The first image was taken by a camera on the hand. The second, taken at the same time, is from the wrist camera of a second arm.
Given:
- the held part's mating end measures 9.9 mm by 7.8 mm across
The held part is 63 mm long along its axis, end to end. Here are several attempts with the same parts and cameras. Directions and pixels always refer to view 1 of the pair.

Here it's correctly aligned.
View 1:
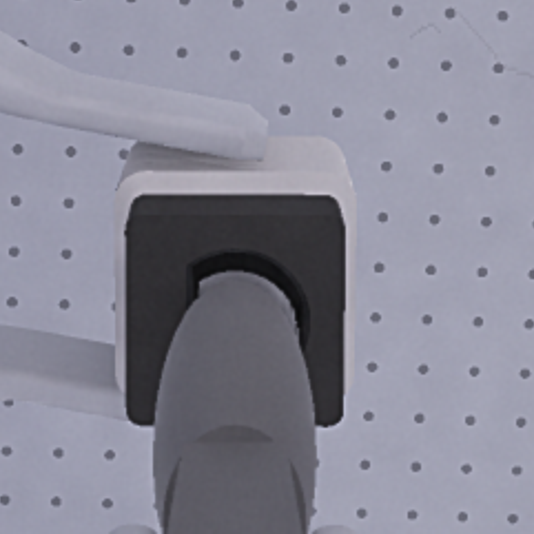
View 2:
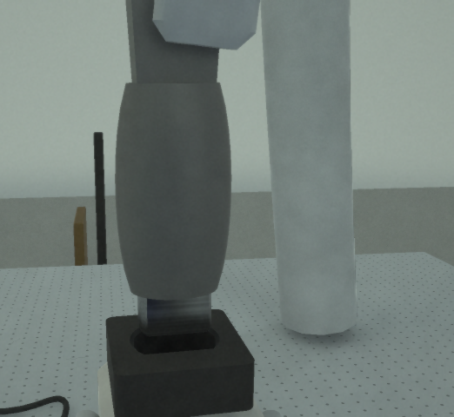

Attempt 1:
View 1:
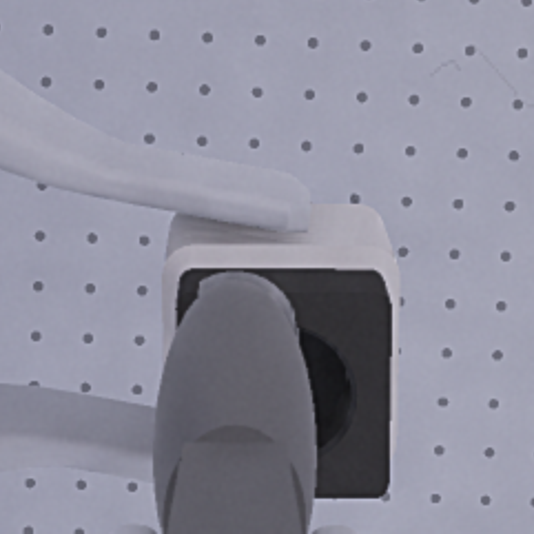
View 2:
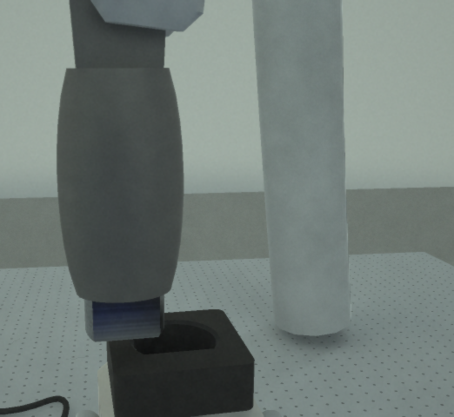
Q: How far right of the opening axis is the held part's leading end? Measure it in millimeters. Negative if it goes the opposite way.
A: -3.7
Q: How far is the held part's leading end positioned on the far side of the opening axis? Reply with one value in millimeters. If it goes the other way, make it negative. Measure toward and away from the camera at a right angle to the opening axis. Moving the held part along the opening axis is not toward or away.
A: -7.2
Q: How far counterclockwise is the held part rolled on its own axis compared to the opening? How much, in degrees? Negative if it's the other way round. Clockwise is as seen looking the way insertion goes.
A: 0
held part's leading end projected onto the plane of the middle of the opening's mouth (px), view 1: (235, 314)
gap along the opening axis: 3.6 mm

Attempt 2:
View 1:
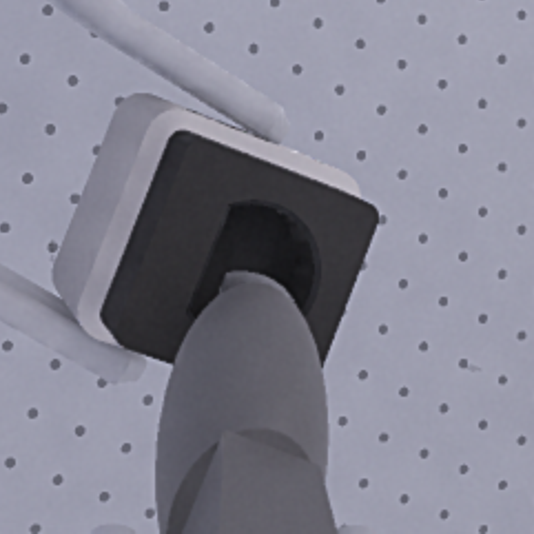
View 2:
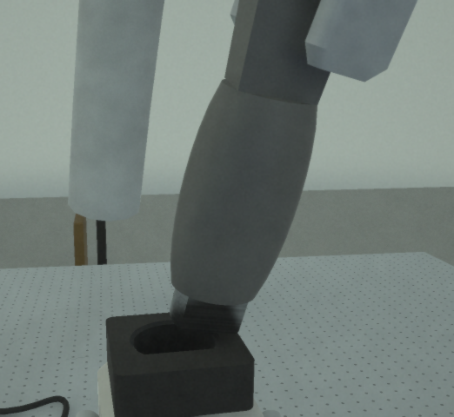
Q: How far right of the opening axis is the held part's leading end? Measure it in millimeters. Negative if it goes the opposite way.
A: -1.5
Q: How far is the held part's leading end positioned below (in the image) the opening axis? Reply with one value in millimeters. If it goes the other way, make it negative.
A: 3.8
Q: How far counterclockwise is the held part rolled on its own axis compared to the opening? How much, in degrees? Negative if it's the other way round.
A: 2
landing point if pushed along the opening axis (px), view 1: (232, 322)
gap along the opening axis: 2.3 mm

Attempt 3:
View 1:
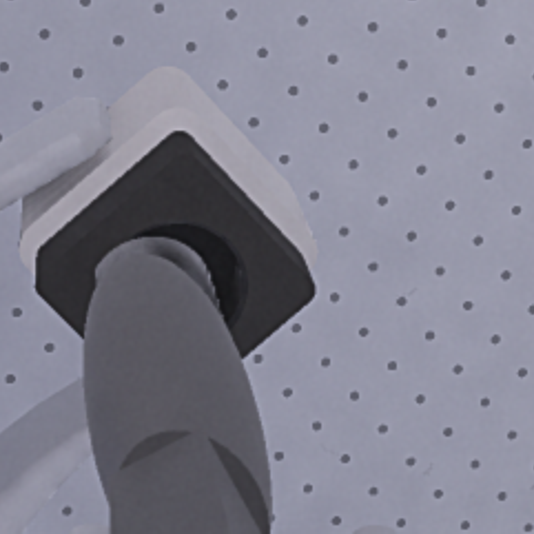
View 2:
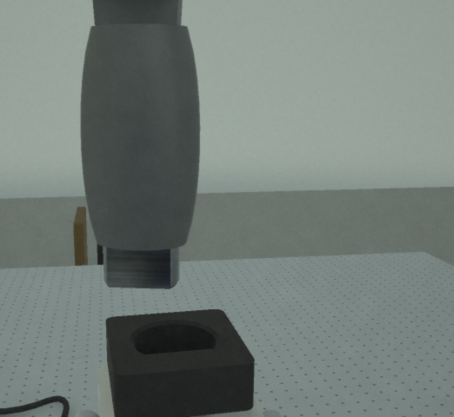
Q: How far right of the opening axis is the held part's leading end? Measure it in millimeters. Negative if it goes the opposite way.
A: -2.2
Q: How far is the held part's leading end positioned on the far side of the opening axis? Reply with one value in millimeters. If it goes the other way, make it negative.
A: -3.7
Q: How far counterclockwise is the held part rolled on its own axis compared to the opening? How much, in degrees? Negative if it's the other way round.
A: -15
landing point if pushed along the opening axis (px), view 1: (144, 252)
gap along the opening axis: 8.4 mm

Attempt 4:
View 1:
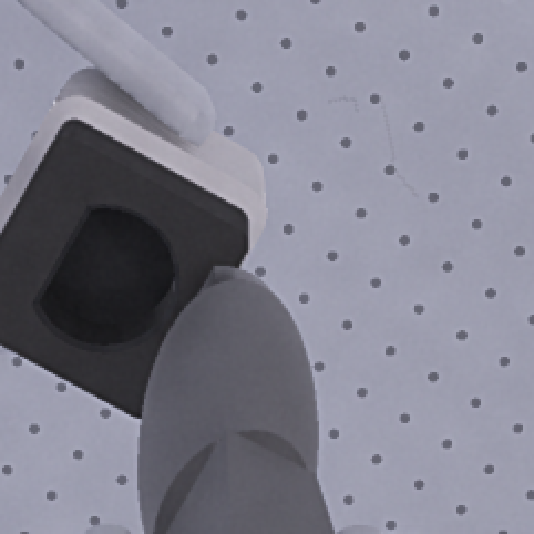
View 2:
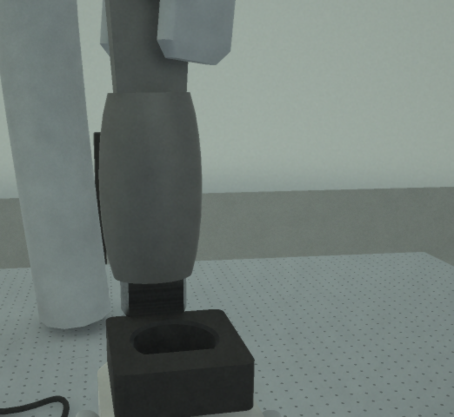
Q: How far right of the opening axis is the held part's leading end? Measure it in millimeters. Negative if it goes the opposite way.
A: 9.7
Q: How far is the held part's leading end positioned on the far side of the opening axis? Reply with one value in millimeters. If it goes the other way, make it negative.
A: 2.2
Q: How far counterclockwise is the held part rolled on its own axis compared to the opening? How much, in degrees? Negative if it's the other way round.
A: 1
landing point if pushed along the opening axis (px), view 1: (220, 322)
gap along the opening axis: 0.3 mm
